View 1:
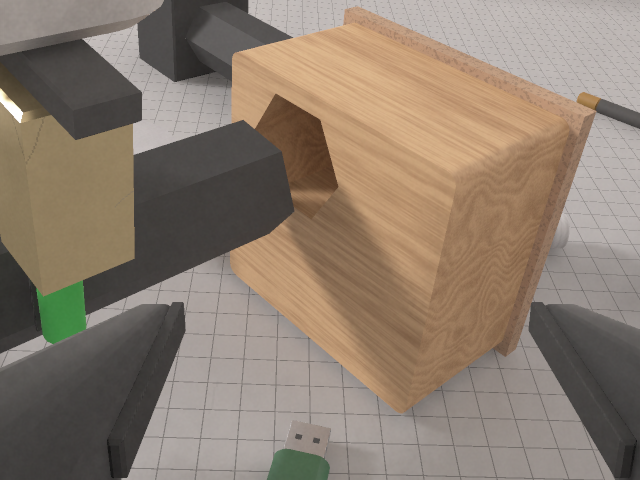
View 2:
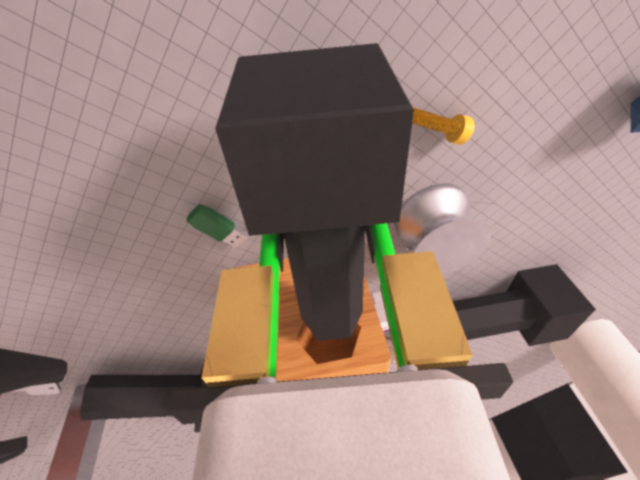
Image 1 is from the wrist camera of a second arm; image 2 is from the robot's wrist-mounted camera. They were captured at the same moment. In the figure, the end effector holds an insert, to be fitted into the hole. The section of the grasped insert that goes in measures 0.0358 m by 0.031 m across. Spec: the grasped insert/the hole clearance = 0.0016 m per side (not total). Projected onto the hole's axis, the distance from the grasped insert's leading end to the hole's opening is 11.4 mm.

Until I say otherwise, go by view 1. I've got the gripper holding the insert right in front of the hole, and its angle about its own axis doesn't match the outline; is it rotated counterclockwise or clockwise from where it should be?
It's rotated 7° clockwise from where it should be.
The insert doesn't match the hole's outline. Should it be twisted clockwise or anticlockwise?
anticlockwise
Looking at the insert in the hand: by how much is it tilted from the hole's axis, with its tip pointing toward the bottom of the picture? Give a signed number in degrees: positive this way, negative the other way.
0
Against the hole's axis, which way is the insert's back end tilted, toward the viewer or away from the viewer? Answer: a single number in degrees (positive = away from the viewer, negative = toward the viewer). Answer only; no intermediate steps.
0
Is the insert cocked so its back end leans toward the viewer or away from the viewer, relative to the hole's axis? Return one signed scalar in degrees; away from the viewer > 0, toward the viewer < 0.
0
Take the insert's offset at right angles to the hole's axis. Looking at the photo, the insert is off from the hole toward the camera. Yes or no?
No
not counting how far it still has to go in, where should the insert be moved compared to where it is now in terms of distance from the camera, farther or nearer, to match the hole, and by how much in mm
nearer, 5.7 mm
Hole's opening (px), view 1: (293, 157)
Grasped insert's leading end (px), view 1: (256, 178)
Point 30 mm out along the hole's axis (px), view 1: (211, 188)
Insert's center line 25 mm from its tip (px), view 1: (186, 205)
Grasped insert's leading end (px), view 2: (331, 314)
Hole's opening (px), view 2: (328, 333)
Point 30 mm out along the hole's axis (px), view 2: (325, 305)
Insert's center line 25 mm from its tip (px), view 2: (329, 289)
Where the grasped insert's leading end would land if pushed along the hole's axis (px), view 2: (332, 325)
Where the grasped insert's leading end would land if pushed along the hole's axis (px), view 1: (285, 166)
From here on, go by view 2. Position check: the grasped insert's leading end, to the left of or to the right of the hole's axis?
Right
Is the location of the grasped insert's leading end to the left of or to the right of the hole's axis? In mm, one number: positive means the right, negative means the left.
2.8
